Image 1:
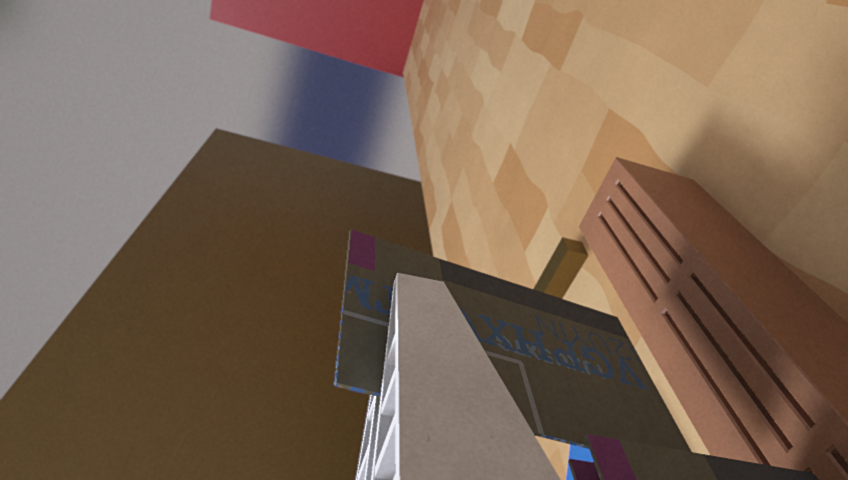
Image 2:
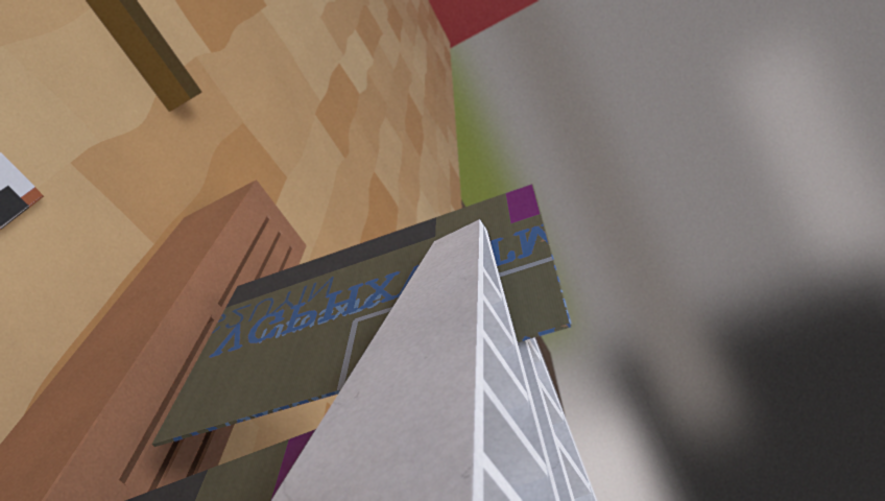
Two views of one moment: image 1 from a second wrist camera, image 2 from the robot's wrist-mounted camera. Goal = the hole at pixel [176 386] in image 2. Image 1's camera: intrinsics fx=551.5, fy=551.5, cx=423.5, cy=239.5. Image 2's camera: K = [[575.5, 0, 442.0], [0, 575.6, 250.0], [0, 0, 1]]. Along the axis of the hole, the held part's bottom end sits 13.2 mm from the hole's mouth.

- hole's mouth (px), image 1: [707, 377]
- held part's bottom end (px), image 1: [653, 384]
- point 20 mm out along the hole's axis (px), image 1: [642, 364]
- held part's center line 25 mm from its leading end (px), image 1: [574, 361]
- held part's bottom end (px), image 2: [201, 353]
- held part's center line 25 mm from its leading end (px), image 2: [293, 324]
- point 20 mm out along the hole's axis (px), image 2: [239, 359]
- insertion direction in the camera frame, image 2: [-0.88, 0.39, 0.26]
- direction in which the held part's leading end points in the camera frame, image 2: [-0.93, 0.31, 0.21]
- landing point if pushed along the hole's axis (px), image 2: [160, 372]
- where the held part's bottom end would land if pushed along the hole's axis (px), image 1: [696, 393]
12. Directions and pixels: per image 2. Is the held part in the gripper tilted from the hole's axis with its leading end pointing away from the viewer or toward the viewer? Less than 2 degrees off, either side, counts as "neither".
toward
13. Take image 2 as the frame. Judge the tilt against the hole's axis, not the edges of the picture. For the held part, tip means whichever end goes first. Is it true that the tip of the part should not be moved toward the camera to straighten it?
Yes
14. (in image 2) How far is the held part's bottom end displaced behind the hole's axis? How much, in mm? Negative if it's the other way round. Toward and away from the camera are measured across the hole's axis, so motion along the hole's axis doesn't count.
-3.1
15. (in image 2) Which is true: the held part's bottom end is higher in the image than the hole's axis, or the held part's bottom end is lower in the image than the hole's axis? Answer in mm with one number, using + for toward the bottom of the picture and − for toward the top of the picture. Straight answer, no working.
-4.9
